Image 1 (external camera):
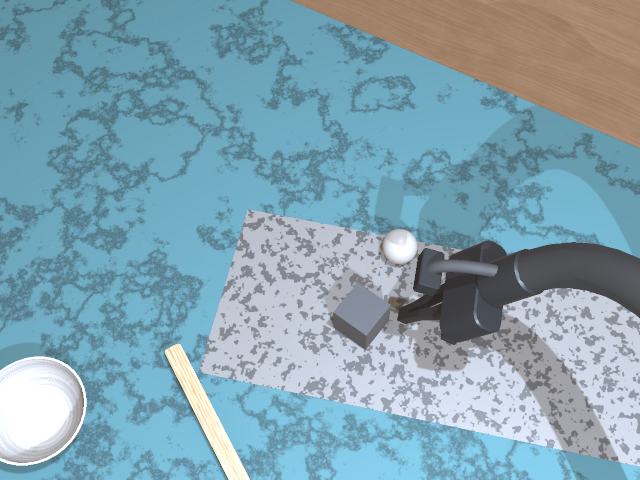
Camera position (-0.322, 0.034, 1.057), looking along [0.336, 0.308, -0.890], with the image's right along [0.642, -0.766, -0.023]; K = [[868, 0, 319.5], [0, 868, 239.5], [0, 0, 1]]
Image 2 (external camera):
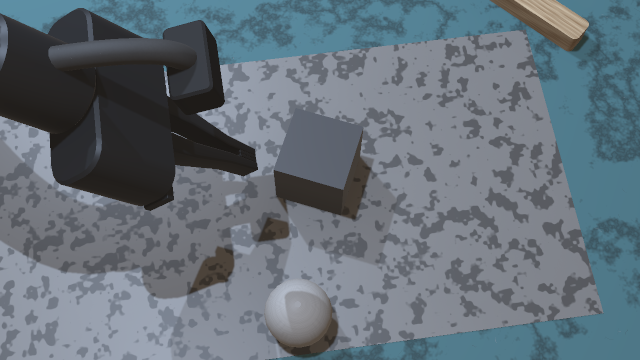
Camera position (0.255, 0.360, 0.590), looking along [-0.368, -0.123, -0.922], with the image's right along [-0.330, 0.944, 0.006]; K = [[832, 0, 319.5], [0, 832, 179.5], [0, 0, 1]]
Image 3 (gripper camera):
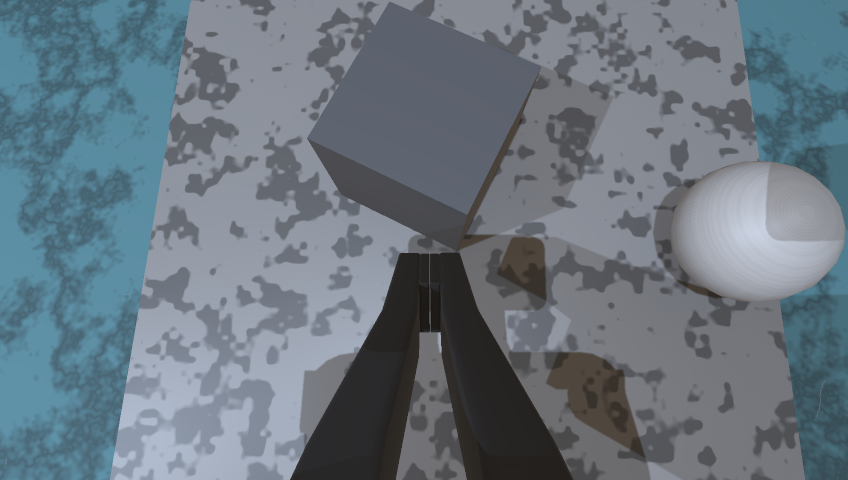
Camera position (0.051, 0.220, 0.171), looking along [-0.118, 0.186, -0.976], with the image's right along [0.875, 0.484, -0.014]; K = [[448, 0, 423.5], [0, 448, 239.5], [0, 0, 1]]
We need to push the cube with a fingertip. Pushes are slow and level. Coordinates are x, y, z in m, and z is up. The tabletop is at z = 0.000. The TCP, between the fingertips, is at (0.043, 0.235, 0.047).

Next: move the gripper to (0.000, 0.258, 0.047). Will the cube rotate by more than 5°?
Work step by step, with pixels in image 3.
The push goes from (429, 275) to (341, 140).
In image 3, it goes mostly up.
The center of mass is at (426, 140). Projected to the push's height, it's at (426, 109).
The push's line passes left of the center of mass.
Pushing up, left of the center of mass, turns it clockwise.
Answer: Yes.

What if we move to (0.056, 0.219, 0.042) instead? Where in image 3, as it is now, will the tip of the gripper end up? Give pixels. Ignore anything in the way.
(443, 350)

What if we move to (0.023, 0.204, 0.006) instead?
(339, 339)

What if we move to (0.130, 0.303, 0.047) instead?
(814, 216)

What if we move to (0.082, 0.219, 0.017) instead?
(509, 389)

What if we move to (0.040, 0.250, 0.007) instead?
(443, 253)

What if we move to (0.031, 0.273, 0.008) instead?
(450, 189)
